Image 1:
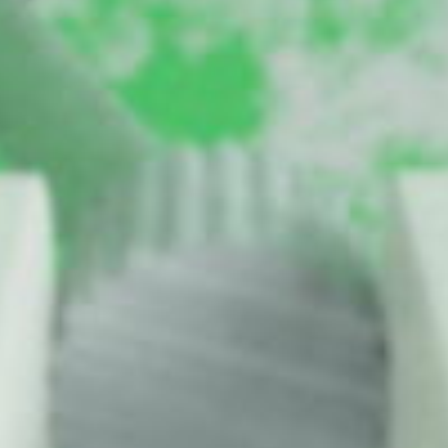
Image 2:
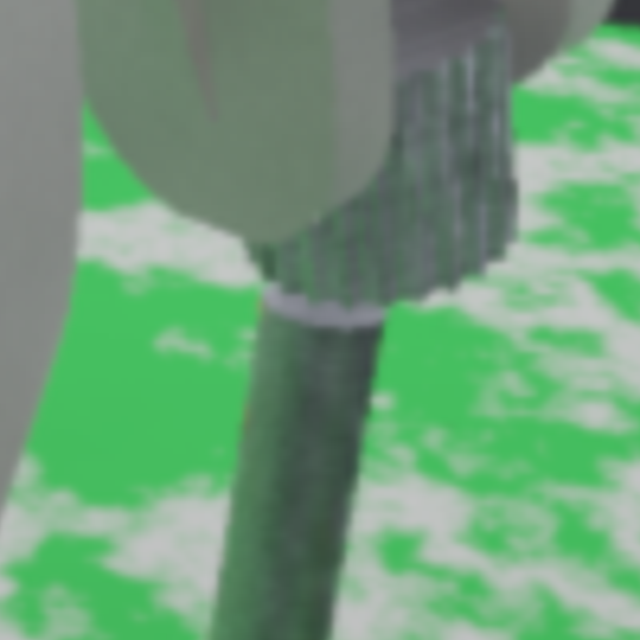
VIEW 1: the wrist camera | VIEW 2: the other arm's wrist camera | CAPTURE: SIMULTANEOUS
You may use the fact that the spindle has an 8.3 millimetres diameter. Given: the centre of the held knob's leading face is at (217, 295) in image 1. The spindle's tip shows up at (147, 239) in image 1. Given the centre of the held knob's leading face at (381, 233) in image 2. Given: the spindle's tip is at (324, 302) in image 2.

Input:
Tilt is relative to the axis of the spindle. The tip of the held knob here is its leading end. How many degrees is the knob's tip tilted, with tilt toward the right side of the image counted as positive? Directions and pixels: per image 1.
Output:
18°
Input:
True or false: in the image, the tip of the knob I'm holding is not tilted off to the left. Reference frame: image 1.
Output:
True
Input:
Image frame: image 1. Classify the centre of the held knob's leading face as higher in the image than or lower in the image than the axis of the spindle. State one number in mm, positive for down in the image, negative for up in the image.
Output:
2
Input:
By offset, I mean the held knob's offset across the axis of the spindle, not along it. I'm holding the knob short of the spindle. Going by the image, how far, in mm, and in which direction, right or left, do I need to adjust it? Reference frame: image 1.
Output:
3 mm, left
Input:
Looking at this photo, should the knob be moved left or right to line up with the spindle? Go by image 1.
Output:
It should be moved left.
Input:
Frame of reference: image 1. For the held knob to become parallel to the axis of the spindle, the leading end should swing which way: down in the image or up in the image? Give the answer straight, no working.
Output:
up
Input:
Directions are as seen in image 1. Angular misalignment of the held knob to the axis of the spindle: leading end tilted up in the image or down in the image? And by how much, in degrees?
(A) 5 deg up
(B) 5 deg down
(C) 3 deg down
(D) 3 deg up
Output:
C
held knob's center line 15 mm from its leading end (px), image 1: (218, 399)
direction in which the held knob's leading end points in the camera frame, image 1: [0.03, -0.39, 0.92]
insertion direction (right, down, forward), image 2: [-0.17, 0.94, 0.29]
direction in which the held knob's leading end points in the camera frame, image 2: [0.06, 0.87, 0.49]
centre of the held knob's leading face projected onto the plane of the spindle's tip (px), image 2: (369, 304)
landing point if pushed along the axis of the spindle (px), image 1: (190, 262)
